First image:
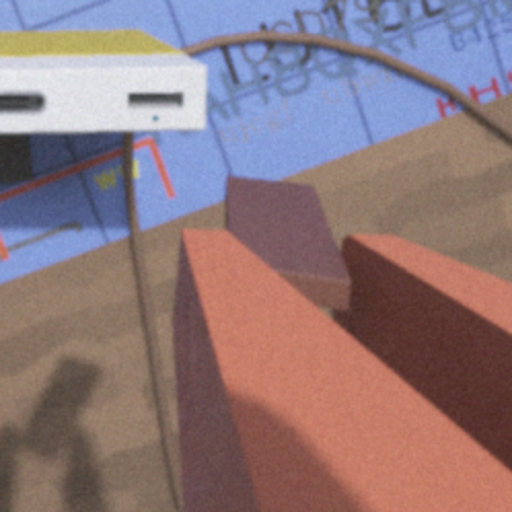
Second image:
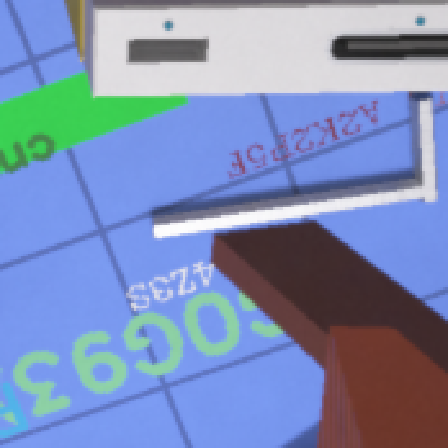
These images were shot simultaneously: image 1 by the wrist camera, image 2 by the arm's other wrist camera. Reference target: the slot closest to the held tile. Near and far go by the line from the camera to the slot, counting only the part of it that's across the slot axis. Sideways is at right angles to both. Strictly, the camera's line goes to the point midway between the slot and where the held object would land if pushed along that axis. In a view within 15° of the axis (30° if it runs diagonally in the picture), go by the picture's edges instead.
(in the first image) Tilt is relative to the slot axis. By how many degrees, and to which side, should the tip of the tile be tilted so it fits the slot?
18° to the left
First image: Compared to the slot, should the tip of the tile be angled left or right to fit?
Left.
